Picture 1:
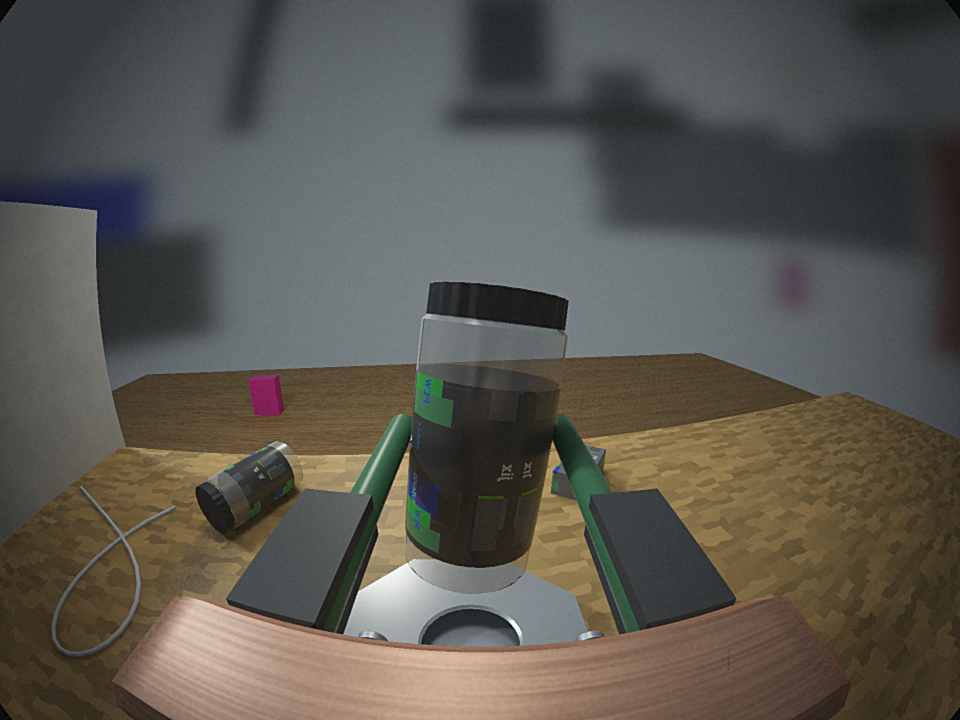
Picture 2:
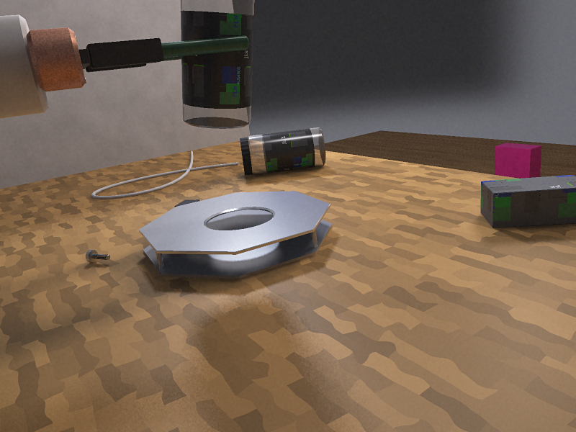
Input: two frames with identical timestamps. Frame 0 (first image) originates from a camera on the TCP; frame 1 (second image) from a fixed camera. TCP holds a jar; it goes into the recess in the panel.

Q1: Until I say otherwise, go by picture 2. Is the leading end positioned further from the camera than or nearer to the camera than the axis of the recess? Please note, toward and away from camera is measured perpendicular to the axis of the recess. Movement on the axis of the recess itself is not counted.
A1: Nearer

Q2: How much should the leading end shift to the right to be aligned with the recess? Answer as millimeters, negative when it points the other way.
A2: 7

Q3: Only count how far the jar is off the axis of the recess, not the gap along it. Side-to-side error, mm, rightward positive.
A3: -7 mm

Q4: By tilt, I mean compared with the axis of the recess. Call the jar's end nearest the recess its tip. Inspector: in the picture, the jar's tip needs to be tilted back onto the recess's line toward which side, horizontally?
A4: Right

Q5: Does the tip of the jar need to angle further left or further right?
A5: Further right

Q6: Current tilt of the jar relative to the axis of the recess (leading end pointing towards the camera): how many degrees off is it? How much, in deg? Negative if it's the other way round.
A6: -5

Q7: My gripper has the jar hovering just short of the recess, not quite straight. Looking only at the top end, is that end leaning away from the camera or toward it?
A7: Toward the camera.
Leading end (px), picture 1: (465, 556)
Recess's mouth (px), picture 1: (470, 642)
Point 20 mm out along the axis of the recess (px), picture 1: (469, 626)
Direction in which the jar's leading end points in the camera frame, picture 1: [-0.12, 0.99, 0.11]
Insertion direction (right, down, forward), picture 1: [0.00, 0.97, 0.24]
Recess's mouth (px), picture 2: (239, 217)
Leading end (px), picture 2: (217, 122)
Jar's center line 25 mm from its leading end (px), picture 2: (217, 93)
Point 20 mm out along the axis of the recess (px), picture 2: (236, 197)
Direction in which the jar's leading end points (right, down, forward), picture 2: [-0.06, 0.93, 0.36]
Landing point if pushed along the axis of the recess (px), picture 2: (231, 219)
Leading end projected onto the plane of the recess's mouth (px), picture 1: (469, 651)
